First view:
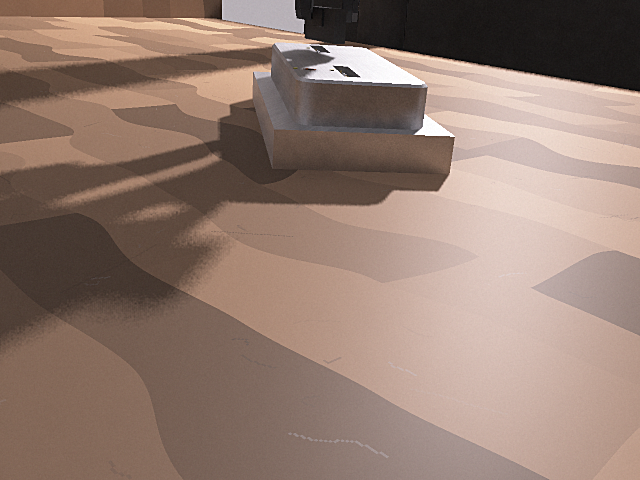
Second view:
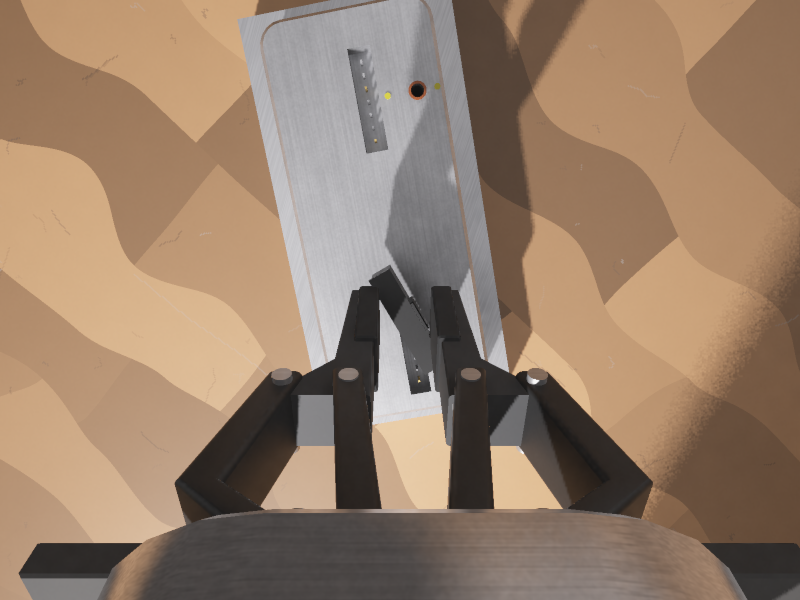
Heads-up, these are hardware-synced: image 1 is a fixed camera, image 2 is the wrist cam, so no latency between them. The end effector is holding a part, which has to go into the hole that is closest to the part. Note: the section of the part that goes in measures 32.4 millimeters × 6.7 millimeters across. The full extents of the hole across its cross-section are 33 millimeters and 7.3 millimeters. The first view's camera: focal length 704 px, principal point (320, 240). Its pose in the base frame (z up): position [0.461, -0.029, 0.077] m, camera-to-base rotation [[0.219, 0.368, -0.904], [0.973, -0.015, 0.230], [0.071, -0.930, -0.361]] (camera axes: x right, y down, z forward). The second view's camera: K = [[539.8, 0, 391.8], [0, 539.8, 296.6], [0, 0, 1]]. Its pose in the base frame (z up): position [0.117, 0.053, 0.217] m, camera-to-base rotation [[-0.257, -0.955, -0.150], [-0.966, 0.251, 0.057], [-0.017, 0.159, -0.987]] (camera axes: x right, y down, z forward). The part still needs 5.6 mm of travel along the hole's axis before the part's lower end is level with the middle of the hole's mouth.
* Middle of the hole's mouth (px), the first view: (319, 48)
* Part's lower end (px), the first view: (324, 41)
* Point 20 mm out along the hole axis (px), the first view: (322, 11)
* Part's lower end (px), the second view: (406, 311)
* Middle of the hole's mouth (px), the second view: (413, 348)
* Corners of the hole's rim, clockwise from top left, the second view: (394, 303), (415, 300), (431, 391), (410, 394)
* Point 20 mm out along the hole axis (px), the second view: (414, 364)
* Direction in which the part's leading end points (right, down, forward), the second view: [0.00, -0.18, 0.98]
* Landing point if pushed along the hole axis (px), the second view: (405, 308)
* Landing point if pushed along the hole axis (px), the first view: (323, 52)
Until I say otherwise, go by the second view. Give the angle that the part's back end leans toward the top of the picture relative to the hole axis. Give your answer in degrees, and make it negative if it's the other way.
-1.4
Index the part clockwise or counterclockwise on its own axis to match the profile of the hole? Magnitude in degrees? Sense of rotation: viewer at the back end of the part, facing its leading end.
20.0° clockwise
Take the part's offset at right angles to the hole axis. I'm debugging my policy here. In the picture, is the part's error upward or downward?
Upward
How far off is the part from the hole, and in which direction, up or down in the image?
14 mm up
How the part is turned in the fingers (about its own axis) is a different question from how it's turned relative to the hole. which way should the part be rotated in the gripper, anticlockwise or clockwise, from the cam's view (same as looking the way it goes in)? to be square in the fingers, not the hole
clockwise
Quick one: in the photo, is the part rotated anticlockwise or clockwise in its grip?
It's rotated anticlockwise in its grip.
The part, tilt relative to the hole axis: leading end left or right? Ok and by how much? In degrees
1.0° left
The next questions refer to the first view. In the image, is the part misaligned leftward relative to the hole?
No
